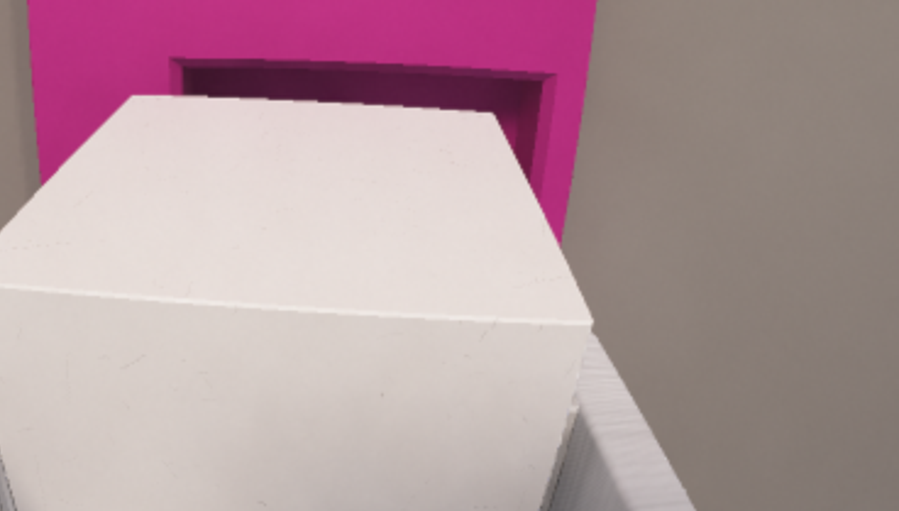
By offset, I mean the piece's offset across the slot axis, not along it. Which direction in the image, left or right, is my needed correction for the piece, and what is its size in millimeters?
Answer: Right, 9.8 mm
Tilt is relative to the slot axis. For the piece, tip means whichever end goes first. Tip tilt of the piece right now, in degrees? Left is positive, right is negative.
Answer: -4.6°
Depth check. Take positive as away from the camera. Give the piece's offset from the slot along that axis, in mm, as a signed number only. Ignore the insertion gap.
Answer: -2.3
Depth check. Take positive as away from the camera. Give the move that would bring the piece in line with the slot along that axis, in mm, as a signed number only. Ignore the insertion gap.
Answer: +2.3
